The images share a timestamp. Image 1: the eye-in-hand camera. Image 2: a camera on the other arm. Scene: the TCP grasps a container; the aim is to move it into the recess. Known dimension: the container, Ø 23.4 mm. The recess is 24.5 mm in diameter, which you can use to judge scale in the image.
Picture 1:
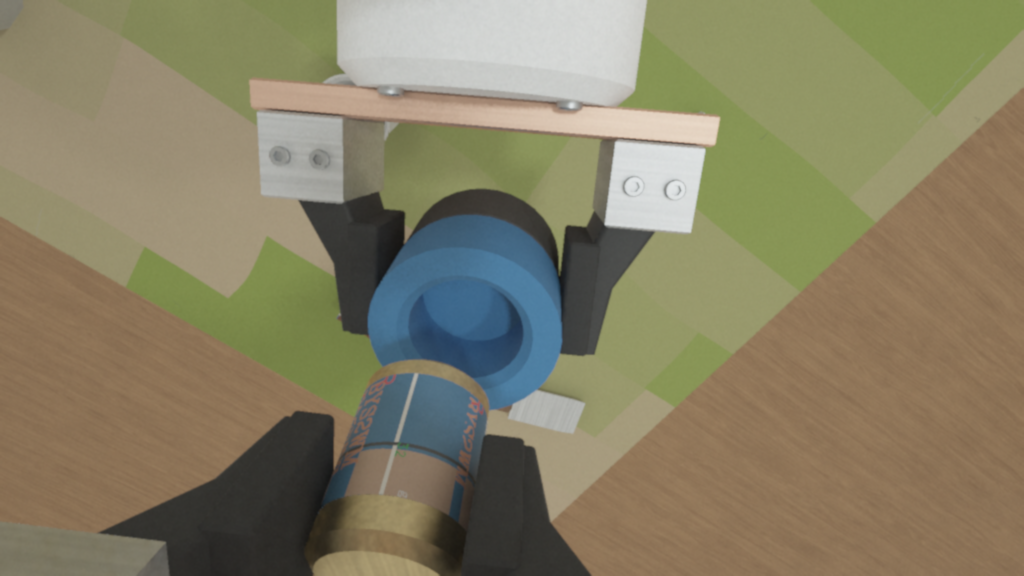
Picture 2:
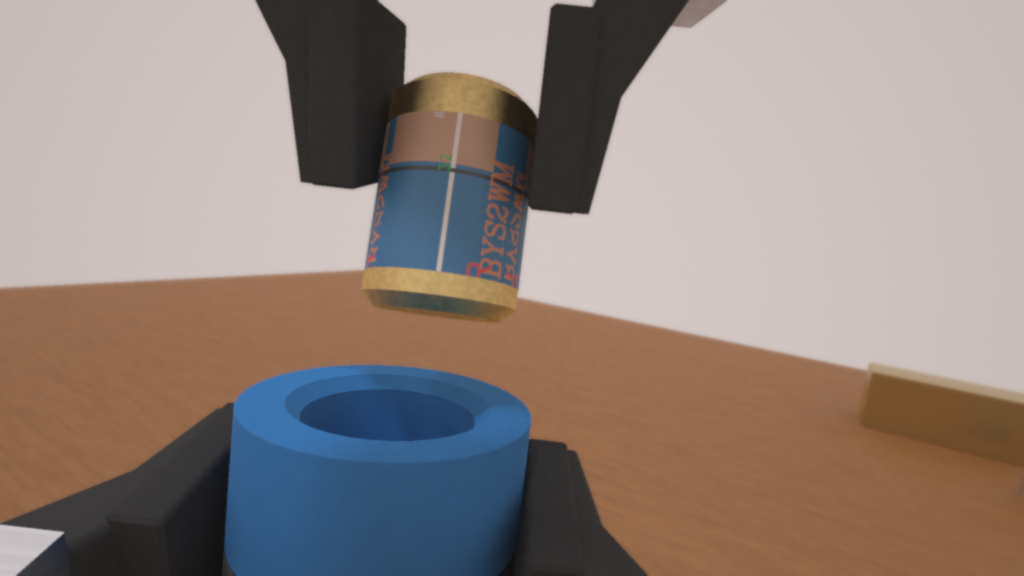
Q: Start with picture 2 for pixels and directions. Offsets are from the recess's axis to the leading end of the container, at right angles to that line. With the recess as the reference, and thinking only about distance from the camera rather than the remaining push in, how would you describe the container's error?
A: Further from the camera than the target

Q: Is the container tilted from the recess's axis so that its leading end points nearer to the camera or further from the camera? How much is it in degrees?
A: 11° nearer

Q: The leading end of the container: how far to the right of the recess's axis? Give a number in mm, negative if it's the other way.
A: 5.4

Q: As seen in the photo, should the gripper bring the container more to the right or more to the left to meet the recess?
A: It should bring it more to the left.

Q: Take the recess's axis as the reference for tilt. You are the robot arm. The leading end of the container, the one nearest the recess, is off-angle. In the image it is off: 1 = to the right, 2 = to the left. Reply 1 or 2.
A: 2

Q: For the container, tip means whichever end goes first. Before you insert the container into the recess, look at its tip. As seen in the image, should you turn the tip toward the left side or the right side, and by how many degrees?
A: The right side, 2 degrees
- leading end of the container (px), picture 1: (430, 393)
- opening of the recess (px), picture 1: (464, 336)
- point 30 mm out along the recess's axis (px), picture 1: (436, 442)
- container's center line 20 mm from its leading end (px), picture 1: (404, 491)
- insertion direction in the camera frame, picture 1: [0.06, -0.47, 0.88]
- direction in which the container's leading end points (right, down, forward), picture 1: [0.08, -0.64, 0.77]
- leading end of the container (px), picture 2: (438, 314)
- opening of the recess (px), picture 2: (392, 401)
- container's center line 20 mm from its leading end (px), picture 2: (455, 187)
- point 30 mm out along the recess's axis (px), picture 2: (412, 191)
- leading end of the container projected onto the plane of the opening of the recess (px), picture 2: (429, 394)
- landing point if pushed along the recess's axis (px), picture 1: (441, 355)
